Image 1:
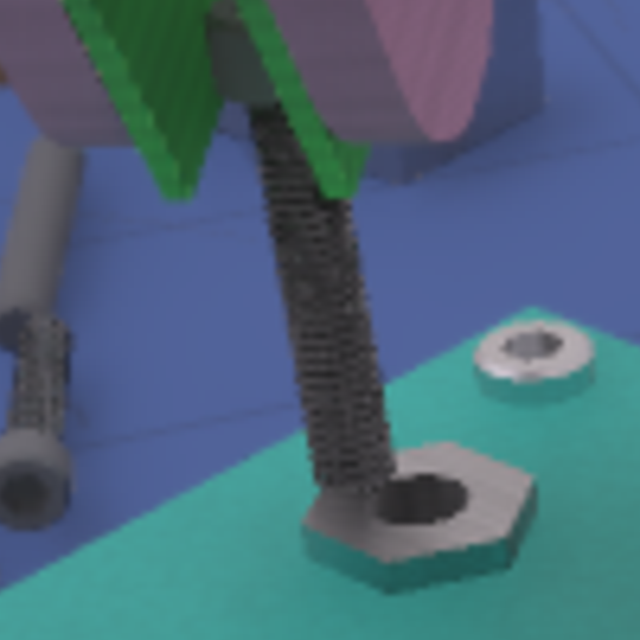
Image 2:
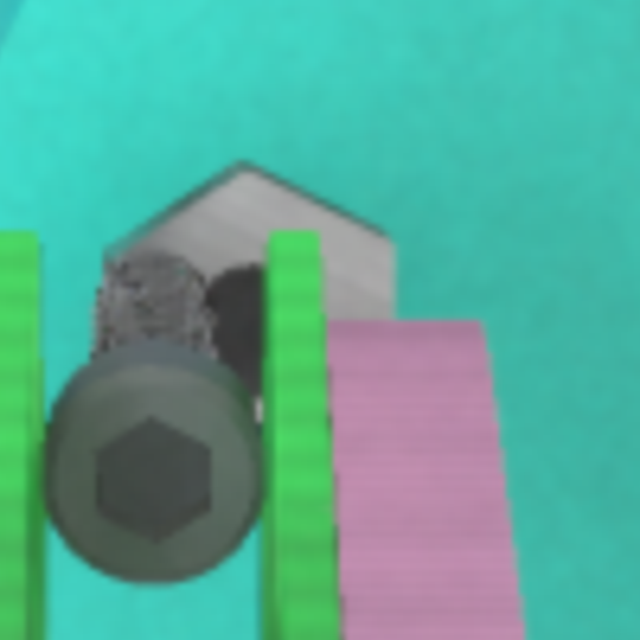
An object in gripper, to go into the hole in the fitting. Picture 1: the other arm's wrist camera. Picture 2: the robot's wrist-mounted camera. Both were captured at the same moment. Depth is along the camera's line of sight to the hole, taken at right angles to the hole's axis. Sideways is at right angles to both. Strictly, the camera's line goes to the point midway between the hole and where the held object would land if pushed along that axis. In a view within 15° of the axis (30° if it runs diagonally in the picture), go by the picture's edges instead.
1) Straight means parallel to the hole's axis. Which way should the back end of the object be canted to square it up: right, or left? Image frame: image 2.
It should be canted right.
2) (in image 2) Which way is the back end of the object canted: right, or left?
It's canted left.
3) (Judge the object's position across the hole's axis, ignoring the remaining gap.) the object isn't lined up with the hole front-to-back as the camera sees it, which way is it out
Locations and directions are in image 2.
forward, toward the camera
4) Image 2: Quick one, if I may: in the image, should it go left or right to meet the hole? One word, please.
right
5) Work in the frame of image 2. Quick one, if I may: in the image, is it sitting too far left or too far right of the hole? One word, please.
left
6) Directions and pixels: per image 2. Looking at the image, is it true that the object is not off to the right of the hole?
Yes
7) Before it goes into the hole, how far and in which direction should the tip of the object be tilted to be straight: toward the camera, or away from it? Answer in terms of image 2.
4° toward the camera
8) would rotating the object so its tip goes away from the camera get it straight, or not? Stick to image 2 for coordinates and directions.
no
